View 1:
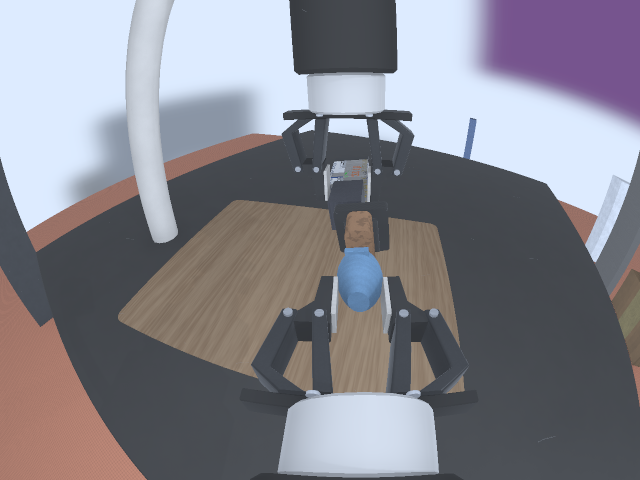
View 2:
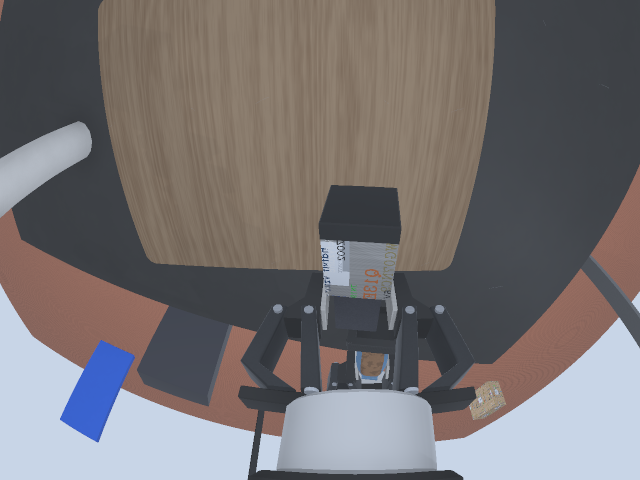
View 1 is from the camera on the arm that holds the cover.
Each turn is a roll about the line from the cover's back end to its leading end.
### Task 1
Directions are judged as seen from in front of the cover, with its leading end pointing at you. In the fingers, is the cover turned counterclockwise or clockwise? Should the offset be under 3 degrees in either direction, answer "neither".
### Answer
clockwise
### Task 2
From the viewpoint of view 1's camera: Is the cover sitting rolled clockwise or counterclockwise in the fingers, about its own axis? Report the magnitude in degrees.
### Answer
counterclockwise, 7 degrees
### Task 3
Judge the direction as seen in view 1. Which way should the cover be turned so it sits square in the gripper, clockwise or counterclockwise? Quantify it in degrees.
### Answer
clockwise, 7 degrees
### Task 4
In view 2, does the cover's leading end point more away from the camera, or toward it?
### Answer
toward
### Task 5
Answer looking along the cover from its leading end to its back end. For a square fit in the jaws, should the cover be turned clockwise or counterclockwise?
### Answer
counterclockwise
